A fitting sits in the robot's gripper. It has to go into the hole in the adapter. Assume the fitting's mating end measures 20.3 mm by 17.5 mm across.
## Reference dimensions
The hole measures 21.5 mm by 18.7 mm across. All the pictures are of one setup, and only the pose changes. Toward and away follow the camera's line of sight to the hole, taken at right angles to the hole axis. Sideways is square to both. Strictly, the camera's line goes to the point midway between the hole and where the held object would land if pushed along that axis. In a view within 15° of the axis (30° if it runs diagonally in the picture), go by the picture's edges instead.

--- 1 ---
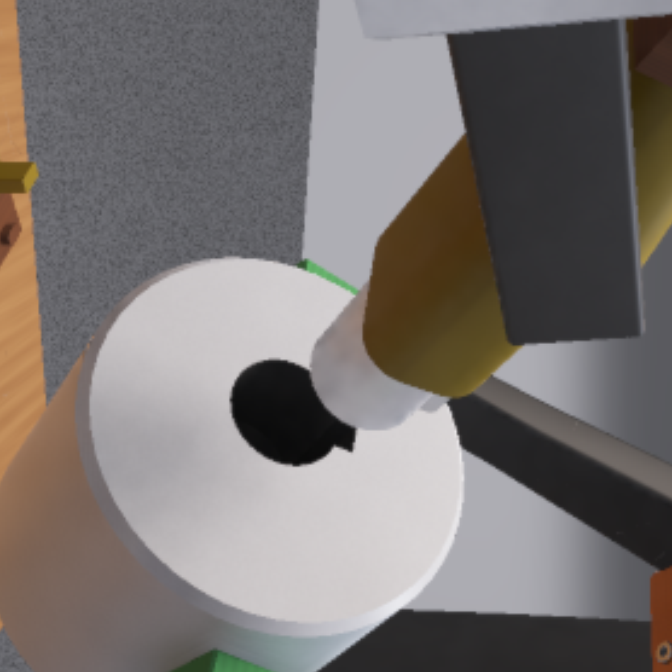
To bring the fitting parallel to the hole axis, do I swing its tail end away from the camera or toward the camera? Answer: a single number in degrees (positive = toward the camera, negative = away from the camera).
-4
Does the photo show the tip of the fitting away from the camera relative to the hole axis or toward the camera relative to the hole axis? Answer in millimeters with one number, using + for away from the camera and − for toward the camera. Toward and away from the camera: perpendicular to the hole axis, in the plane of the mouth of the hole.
-1.1
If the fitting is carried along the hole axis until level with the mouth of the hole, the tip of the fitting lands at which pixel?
(306, 437)
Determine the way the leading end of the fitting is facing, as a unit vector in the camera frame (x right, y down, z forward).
[-0.52, 0.53, 0.67]

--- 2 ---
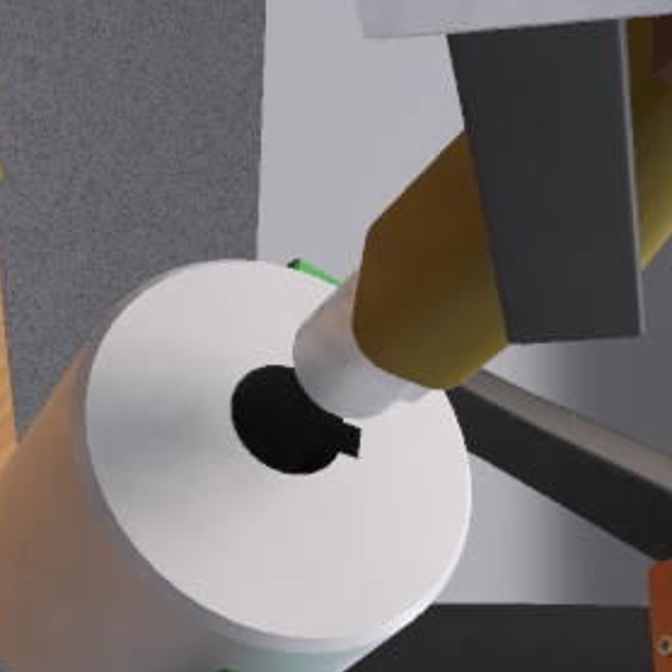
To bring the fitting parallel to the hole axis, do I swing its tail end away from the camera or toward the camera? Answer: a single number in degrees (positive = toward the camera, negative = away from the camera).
-4
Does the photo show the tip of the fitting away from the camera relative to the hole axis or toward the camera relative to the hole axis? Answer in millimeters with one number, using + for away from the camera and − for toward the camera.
2.5
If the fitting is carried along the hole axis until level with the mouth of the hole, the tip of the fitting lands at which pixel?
(301, 412)
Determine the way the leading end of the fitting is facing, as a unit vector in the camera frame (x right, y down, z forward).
[-0.57, 0.49, 0.66]

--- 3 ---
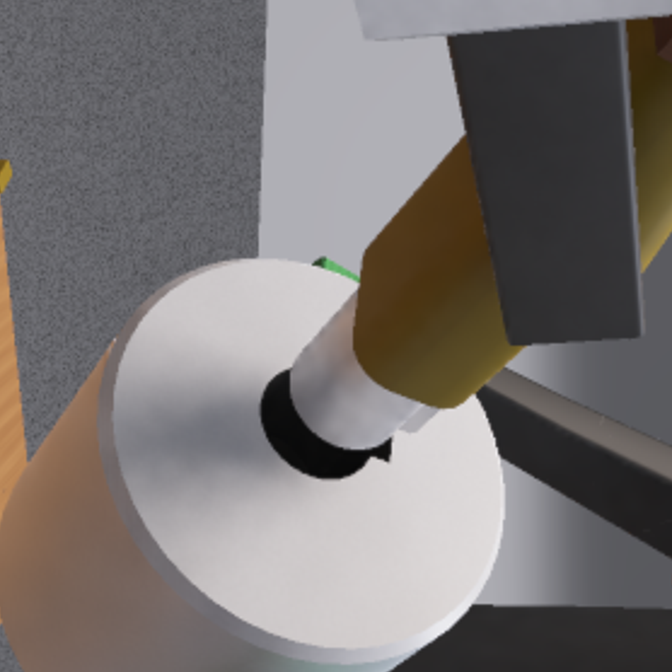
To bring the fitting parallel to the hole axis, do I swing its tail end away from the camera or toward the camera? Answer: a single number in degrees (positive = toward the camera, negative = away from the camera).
0
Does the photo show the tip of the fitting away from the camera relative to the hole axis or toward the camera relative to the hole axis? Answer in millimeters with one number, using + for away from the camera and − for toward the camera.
0.0
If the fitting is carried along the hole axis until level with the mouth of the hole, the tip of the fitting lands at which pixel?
(319, 421)
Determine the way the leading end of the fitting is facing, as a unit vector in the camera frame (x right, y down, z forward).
[-0.57, 0.56, 0.60]

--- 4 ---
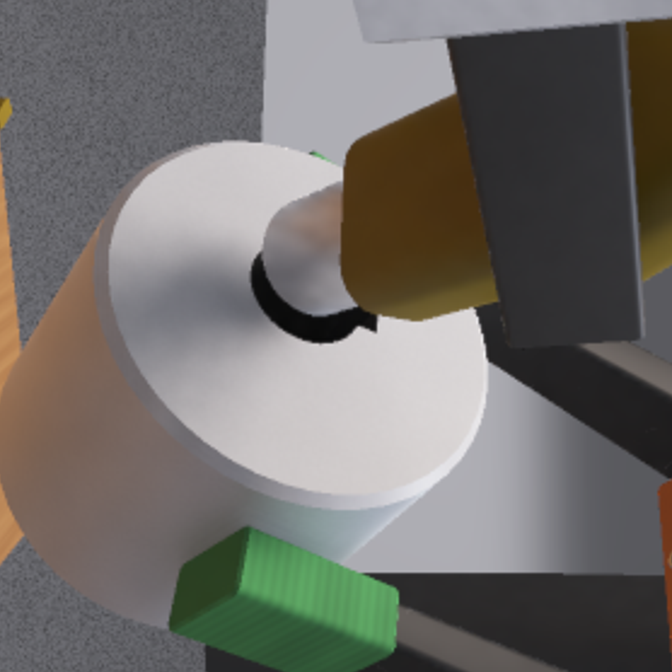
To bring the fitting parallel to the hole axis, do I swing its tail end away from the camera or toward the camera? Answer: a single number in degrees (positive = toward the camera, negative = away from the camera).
-14
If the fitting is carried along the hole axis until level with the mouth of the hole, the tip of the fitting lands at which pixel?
(291, 283)
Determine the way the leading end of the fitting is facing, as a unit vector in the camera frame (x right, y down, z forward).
[-0.68, 0.22, 0.70]

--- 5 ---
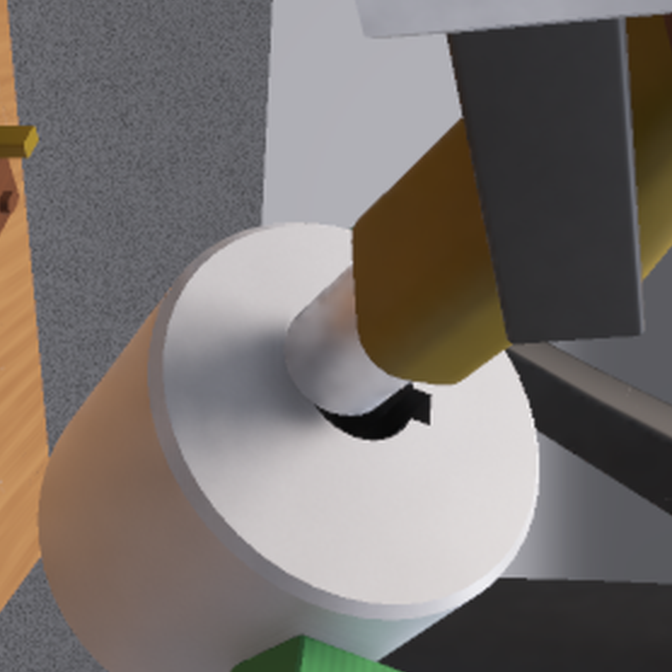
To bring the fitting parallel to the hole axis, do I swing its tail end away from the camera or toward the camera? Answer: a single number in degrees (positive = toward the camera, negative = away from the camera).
-3
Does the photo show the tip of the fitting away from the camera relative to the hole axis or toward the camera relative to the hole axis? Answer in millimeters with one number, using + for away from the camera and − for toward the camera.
-3.2
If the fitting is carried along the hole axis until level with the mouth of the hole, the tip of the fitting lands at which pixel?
(326, 372)
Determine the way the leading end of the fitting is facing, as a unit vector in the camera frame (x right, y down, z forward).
[-0.59, 0.48, 0.64]

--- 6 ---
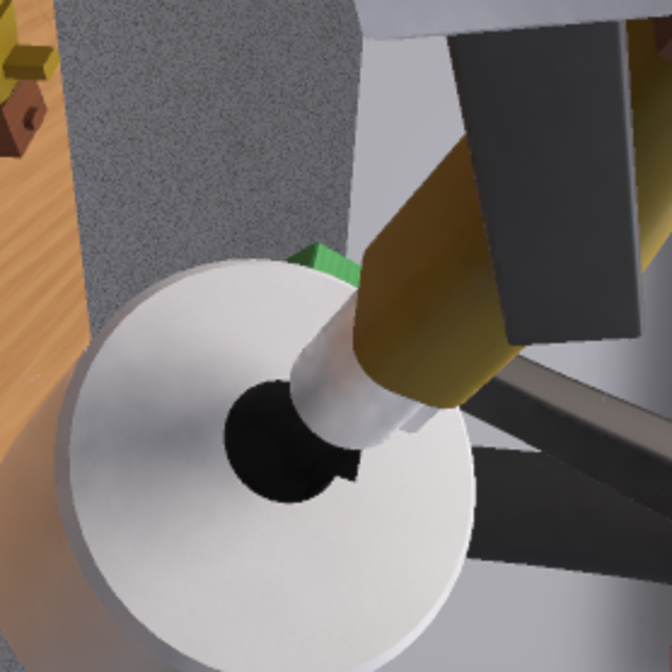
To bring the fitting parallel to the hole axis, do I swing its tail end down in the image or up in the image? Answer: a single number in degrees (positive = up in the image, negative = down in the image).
-11
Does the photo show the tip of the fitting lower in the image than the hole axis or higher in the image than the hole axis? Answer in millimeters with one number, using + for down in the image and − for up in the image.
-3.8
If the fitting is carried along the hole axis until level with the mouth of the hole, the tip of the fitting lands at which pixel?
(310, 420)
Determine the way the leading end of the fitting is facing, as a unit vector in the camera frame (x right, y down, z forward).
[-0.57, 0.56, 0.60]

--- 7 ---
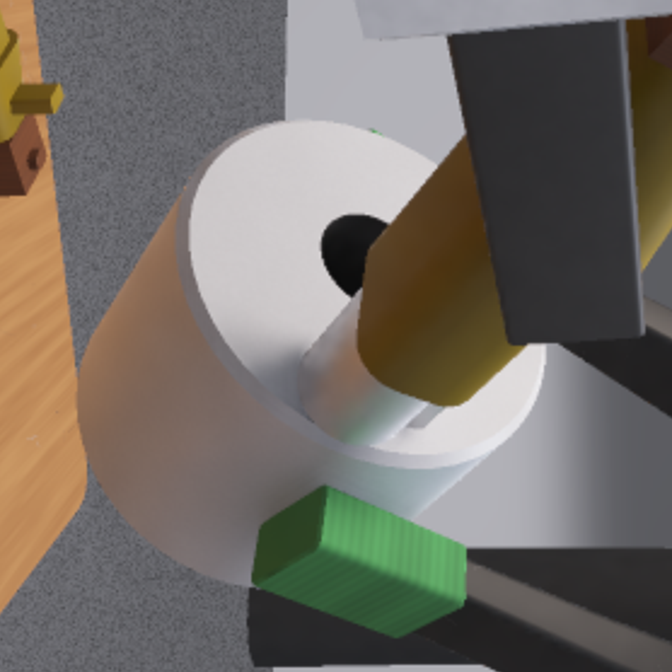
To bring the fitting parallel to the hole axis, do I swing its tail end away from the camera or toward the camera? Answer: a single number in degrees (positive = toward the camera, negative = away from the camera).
0
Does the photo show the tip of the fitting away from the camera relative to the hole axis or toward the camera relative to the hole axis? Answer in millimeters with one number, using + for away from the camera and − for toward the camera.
-23.5
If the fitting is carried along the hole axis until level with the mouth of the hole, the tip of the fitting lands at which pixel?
(350, 394)
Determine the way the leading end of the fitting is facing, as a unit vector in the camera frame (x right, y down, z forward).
[-0.55, 0.56, 0.62]

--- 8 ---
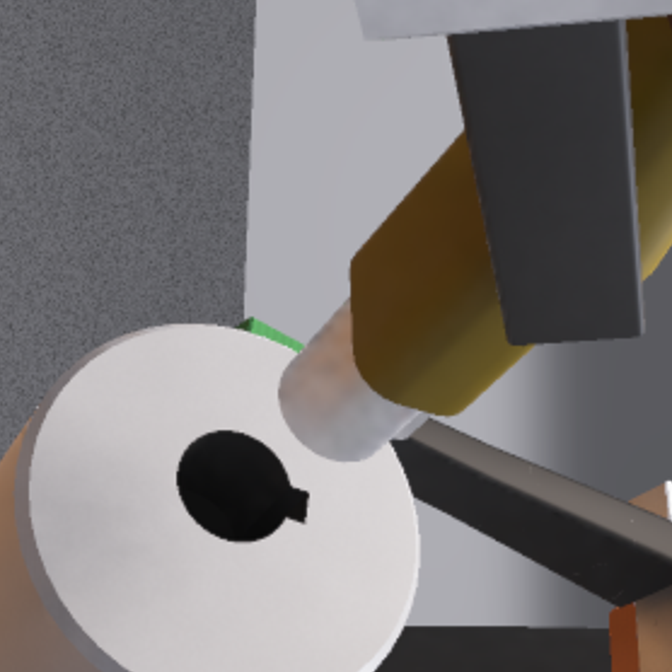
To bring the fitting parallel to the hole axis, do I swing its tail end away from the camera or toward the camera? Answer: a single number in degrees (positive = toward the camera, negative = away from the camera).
3
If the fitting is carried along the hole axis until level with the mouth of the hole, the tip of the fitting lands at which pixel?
(252, 491)
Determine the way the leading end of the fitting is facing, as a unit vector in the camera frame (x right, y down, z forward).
[-0.59, 0.59, 0.55]
